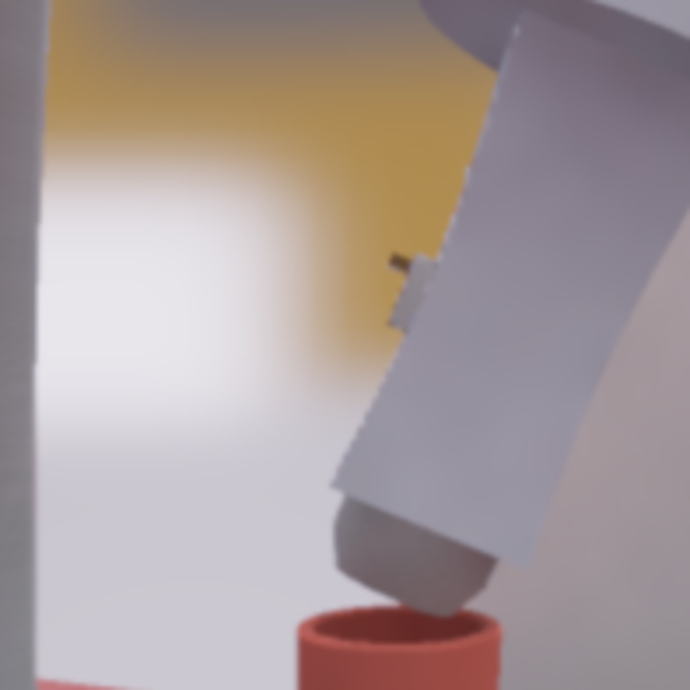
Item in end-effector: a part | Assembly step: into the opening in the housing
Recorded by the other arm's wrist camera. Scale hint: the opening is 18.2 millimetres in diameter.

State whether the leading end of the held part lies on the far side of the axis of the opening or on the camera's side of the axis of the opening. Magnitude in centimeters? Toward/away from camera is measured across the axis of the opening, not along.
0.33 cm to the far side
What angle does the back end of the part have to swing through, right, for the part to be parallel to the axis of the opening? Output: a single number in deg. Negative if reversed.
-23
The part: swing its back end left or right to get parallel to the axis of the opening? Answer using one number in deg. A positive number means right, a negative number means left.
-23
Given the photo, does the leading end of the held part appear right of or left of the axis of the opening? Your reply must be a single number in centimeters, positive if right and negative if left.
-0.06
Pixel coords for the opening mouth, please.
[397, 623]
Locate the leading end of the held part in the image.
[393, 589]
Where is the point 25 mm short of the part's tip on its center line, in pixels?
[495, 359]
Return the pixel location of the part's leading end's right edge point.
[452, 614]
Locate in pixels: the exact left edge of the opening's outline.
[313, 624]
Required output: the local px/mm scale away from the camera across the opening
2.0
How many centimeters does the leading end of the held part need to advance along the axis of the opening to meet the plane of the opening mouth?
0.30 cm
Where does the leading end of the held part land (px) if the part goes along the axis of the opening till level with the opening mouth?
[392, 617]
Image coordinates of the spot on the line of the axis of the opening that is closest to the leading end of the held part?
[398, 595]
